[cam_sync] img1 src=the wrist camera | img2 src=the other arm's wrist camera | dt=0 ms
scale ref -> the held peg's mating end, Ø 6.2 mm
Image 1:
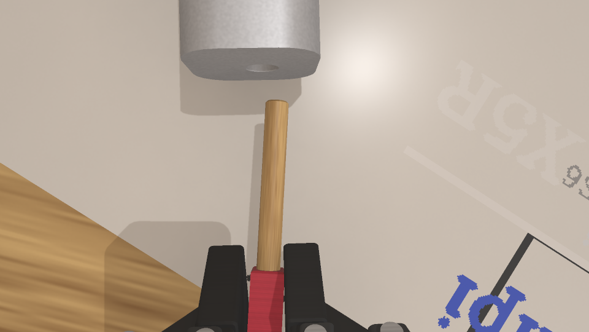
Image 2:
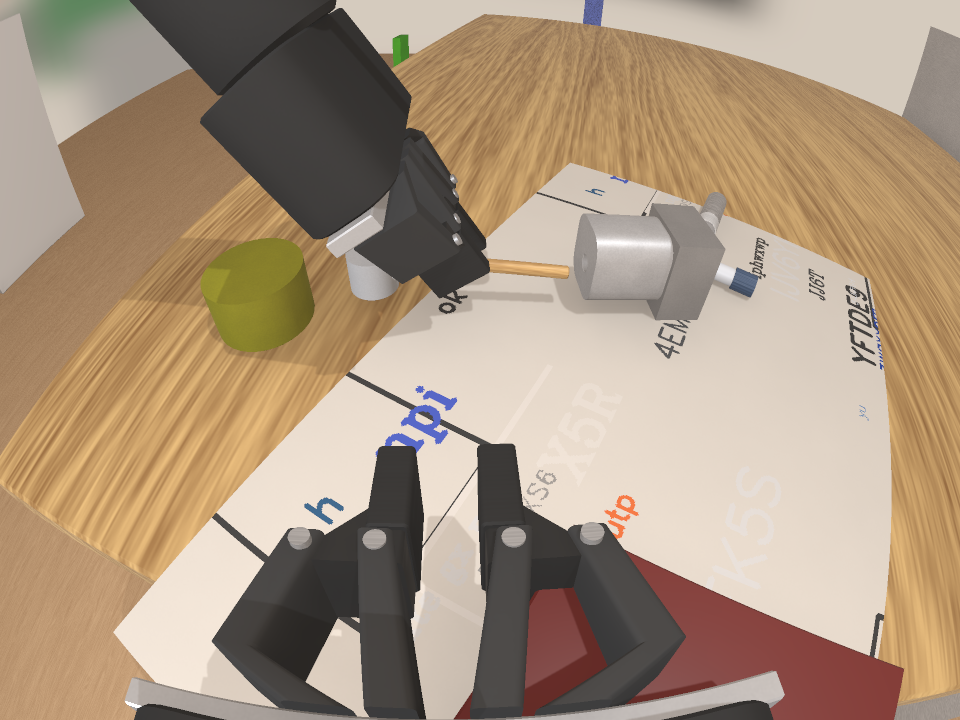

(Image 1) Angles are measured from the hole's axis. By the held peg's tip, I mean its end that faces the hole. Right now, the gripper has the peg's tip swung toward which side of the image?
Right

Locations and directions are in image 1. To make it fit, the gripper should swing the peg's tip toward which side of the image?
Left

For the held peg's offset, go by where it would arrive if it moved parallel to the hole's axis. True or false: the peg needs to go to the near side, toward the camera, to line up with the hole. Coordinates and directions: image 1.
True

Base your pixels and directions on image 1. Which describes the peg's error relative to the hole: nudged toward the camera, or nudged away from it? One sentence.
It's nudged away from the camera.

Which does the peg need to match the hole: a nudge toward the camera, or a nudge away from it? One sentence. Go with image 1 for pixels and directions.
It needs a nudge toward the camera.

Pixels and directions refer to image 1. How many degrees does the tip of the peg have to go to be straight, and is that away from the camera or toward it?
3°, toward the camera

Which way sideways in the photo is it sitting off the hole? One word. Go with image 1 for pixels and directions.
right
